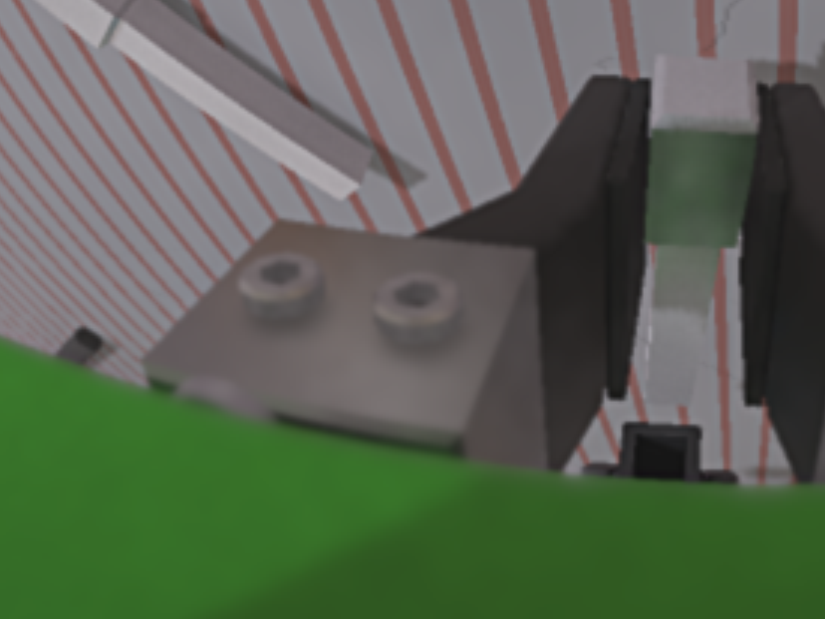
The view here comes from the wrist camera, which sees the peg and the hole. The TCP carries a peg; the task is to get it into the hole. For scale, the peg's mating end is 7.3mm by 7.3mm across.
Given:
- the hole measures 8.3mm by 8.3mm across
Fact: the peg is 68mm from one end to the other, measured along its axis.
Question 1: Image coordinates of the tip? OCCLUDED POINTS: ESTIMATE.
[668, 385]
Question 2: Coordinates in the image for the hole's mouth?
[659, 458]
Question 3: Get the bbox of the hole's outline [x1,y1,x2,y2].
[631, 433, 687, 484]
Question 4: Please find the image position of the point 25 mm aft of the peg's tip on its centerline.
[678, 309]
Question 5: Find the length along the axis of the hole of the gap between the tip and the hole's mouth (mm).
4.2
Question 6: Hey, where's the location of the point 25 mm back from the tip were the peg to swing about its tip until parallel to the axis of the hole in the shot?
[670, 306]
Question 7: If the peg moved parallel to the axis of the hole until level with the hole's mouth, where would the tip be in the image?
[667, 396]
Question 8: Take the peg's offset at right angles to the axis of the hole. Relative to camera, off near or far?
Far
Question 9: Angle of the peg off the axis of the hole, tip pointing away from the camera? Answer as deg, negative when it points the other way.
1
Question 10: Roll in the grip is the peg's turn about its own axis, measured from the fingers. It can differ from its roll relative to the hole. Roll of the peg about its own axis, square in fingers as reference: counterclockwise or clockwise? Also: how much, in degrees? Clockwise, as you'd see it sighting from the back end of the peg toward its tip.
2° counterclockwise
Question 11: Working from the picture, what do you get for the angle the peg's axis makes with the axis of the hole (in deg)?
2
